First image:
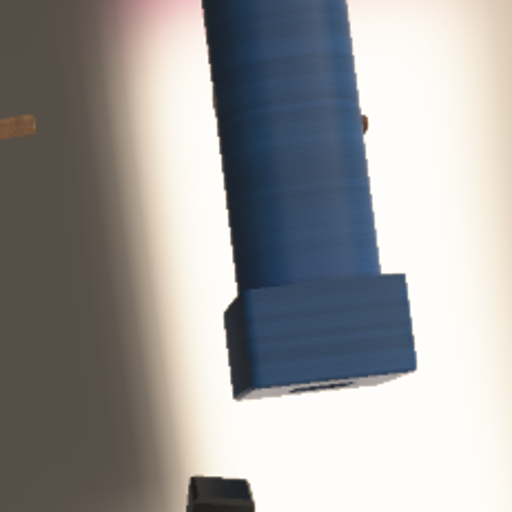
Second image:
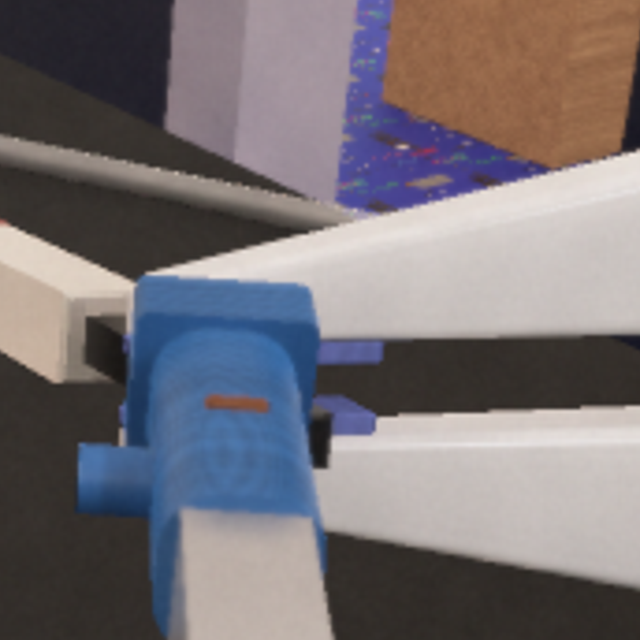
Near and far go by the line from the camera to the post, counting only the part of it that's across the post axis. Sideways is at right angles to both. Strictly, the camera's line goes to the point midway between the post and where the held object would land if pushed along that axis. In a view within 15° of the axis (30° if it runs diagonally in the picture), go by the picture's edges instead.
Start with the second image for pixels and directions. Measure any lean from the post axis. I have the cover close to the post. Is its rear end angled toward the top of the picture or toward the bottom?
Bottom

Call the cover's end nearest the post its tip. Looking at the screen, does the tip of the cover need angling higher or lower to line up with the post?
Lower

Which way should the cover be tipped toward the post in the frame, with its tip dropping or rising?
dropping

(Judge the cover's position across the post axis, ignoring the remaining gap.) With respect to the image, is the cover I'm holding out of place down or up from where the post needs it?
up

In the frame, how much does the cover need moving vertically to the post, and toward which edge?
2.9 mm, toward the bottom edge

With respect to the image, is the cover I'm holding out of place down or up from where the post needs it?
up

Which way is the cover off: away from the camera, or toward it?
toward

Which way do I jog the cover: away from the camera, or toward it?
away

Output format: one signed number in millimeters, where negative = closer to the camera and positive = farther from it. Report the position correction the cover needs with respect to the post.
15.6

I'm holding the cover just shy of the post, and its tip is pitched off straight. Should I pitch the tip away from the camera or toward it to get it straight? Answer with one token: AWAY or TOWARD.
TOWARD

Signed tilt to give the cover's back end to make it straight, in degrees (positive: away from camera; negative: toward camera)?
+18°

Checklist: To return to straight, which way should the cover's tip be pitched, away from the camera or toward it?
The tip should be pitched 18° toward the camera.
